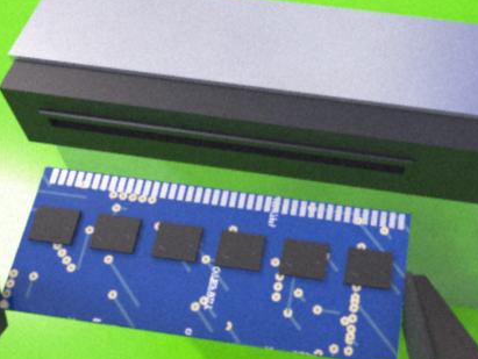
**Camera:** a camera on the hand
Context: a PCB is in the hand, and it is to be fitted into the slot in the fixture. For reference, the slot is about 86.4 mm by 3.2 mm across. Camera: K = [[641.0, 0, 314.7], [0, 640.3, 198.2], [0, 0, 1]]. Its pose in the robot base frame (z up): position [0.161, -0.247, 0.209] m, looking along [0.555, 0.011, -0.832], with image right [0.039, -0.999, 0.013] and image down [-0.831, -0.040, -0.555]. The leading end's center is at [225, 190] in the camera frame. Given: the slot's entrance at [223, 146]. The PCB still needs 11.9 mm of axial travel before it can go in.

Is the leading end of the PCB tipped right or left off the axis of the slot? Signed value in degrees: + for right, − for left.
-4
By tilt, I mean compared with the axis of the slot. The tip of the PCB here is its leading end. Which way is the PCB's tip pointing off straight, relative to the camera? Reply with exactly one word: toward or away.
toward
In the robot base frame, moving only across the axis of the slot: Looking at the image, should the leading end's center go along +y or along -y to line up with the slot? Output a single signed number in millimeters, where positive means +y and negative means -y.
3.3
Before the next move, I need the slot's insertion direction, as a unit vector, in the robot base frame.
[0.99, -0.12, 0.00]
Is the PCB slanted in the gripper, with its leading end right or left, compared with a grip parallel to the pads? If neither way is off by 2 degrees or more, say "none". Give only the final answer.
Right
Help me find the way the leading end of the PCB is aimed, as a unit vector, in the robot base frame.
[0.98, -0.11, 0.19]
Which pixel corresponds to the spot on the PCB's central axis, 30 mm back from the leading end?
[196, 319]
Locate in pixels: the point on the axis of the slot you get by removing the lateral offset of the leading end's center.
[210, 186]
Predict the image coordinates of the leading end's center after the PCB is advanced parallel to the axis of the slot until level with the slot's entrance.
[236, 150]
